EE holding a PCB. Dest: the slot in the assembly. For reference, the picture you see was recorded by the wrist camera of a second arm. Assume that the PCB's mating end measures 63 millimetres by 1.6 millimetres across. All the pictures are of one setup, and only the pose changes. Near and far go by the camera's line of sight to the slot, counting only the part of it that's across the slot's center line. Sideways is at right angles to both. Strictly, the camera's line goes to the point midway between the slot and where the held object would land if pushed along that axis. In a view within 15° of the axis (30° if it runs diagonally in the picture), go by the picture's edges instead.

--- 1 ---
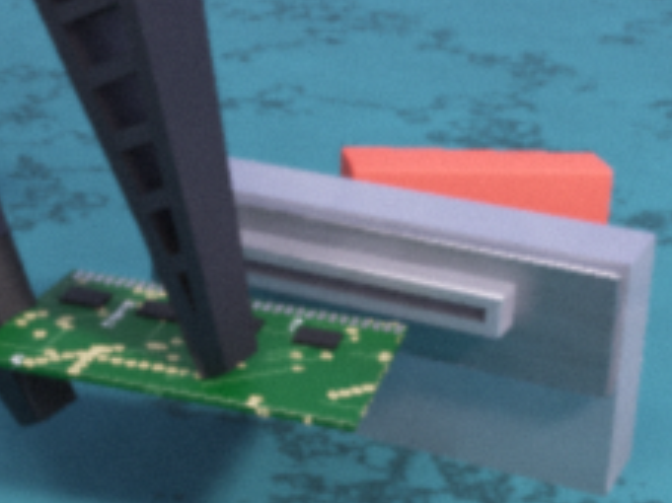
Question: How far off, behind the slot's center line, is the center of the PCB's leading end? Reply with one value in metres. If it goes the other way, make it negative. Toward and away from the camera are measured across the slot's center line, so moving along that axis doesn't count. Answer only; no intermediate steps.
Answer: 0.010

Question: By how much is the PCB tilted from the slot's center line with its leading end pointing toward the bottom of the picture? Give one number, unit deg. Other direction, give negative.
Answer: -7

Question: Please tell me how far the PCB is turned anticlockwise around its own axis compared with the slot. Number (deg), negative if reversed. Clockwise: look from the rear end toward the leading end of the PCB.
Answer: -2

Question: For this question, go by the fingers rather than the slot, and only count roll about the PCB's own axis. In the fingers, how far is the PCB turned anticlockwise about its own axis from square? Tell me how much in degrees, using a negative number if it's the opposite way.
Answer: -29
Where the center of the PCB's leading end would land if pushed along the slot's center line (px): x=264, y=282
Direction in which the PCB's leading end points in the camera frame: [0.22, -0.29, 0.93]
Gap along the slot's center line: 0.011 m

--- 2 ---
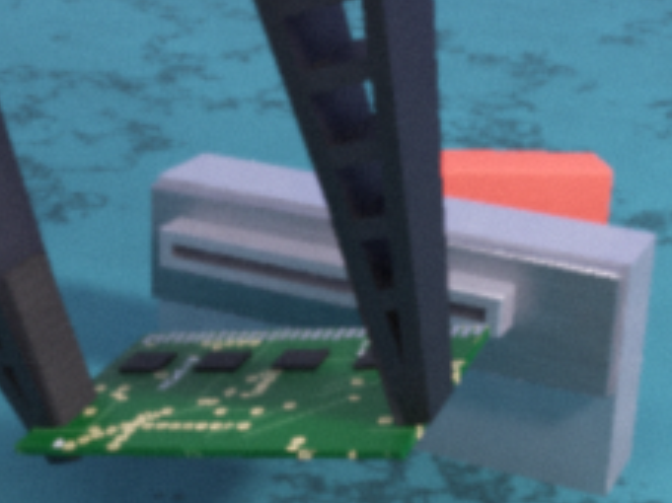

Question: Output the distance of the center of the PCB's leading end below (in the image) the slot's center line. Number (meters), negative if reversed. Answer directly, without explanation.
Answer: 0.006

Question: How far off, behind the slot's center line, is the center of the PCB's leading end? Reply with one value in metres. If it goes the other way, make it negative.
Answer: -0.008

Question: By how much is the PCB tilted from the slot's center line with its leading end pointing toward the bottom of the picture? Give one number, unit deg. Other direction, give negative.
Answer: -5

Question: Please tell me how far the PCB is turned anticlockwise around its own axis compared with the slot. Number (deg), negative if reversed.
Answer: 13

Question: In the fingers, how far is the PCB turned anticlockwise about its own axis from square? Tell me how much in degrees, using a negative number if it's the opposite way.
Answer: -6
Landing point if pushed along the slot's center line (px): x=371, y=284
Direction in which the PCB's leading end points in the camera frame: [0.36, -0.34, 0.87]
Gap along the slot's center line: 0.025 m

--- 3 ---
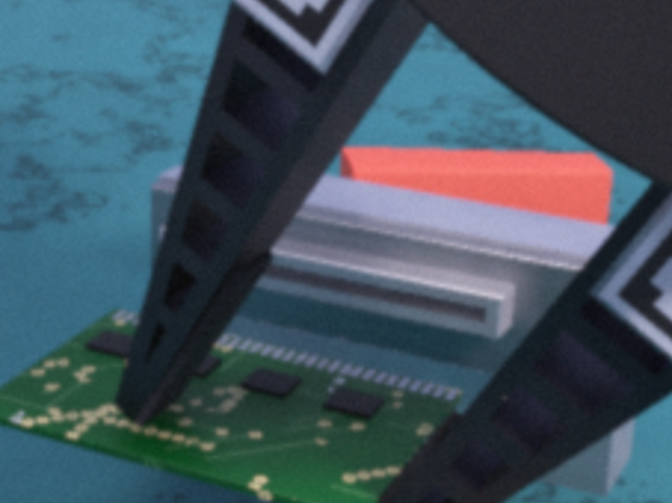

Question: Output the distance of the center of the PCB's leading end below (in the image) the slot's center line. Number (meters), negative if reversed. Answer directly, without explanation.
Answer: 0.006

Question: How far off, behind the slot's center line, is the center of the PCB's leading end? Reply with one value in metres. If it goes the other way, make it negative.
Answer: -0.004

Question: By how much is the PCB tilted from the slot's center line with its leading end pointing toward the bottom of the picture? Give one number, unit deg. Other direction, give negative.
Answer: -2

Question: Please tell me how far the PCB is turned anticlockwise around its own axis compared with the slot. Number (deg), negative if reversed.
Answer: -1

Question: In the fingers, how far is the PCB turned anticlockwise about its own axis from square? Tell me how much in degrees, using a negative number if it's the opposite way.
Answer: 30
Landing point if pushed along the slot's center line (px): x=355, y=293
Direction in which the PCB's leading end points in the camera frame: [0.38, -0.31, 0.87]
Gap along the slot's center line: 0.029 m

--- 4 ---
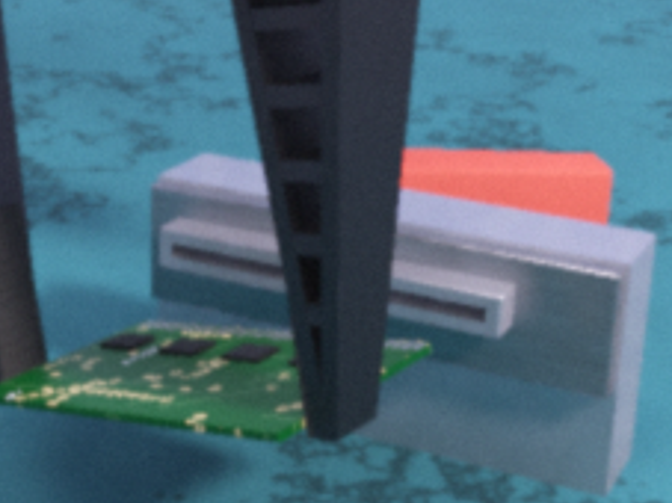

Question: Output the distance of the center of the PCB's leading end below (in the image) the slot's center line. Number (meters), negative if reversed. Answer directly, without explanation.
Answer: 0.003

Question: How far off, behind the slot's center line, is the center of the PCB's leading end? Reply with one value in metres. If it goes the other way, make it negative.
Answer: 0.002

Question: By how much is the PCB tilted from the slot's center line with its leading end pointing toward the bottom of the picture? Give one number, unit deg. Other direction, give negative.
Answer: 7

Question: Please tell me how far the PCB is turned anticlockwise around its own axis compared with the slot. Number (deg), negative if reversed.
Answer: 12

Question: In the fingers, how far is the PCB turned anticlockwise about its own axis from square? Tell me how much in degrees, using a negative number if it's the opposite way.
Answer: 0
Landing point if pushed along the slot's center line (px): x=323, y=301
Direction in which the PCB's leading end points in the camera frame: [0.56, -0.24, 0.79]
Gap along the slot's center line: 0.018 m

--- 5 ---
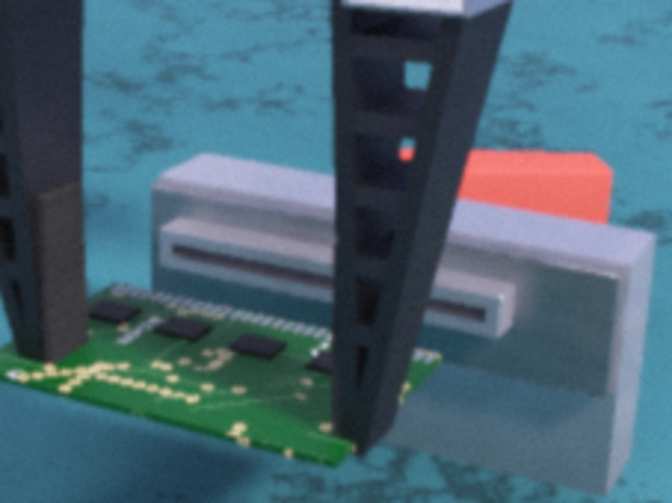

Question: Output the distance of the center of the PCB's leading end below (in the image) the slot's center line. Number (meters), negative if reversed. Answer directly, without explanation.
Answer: 0.000

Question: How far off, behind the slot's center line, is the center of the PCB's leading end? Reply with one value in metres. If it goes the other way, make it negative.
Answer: 0.000

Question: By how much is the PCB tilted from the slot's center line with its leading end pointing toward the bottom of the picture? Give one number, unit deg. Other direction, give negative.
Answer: 0

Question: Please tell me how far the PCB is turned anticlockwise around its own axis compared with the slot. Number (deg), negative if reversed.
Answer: 0

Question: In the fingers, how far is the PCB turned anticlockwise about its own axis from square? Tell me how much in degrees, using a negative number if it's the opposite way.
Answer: -2
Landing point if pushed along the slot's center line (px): x=321, y=284
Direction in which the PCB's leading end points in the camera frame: [0.41, -0.28, 0.87]
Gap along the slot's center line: 0.020 m

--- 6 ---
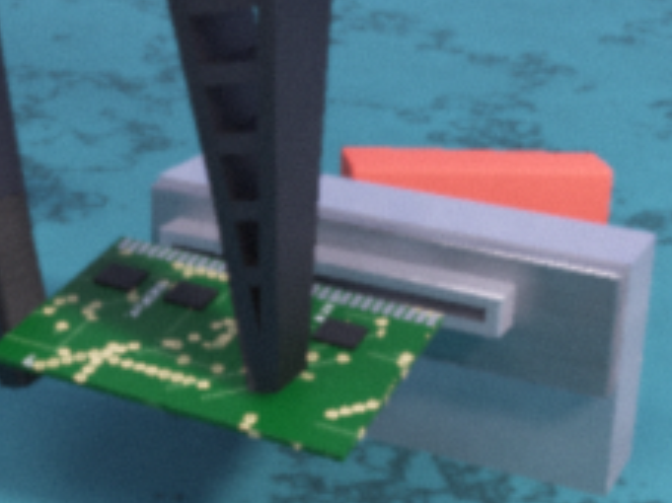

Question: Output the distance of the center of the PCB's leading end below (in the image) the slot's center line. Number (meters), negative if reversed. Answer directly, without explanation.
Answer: -0.005

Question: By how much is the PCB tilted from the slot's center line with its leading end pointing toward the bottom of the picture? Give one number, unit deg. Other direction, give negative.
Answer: -8

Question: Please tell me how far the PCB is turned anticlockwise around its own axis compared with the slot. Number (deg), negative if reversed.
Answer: -2

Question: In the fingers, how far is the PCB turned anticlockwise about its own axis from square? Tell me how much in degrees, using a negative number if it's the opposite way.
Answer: -15
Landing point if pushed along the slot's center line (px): x=307, y=255
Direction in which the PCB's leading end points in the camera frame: [0.40, -0.45, 0.80]
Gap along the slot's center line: 0.013 m

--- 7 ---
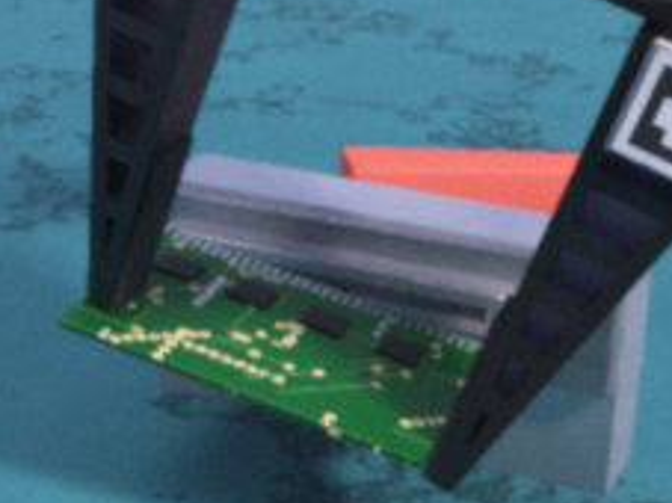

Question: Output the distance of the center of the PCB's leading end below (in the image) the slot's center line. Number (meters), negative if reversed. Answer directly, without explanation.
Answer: 0.002

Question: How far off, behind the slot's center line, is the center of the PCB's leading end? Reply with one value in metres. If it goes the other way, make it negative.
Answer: -0.002

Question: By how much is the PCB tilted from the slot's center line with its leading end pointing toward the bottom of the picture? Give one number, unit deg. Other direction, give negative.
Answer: -6

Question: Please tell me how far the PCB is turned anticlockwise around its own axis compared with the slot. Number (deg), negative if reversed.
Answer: -12

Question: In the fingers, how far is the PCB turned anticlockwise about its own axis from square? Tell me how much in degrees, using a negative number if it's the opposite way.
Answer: 7
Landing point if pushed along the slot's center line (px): x=335, y=283
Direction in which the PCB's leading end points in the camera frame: [0.33, -0.35, 0.88]
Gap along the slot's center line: 0.004 m

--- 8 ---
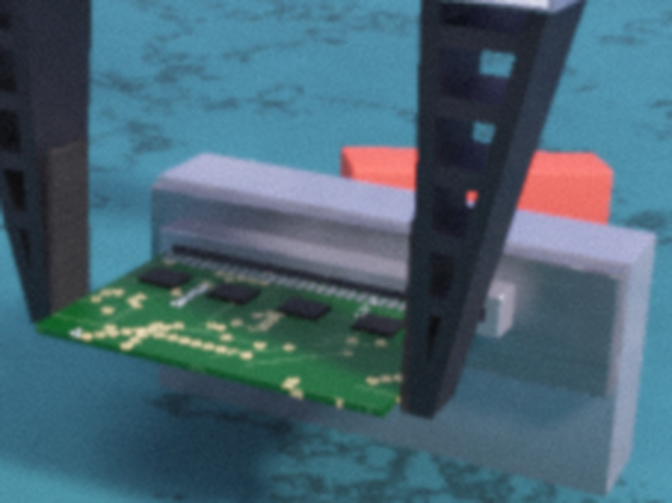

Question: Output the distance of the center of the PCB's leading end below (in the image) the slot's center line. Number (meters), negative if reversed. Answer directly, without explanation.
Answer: 0.000

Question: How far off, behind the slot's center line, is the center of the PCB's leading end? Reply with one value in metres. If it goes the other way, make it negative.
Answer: 0.000

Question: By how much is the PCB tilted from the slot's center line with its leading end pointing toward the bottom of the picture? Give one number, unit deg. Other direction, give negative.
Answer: 0

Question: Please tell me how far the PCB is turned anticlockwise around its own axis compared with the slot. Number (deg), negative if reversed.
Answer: 0

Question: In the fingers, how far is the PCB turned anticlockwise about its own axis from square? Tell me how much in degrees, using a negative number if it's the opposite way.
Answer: 0
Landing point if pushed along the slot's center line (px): x=321, y=281
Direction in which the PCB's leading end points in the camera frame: [0.41, -0.28, 0.87]
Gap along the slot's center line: 0.003 m
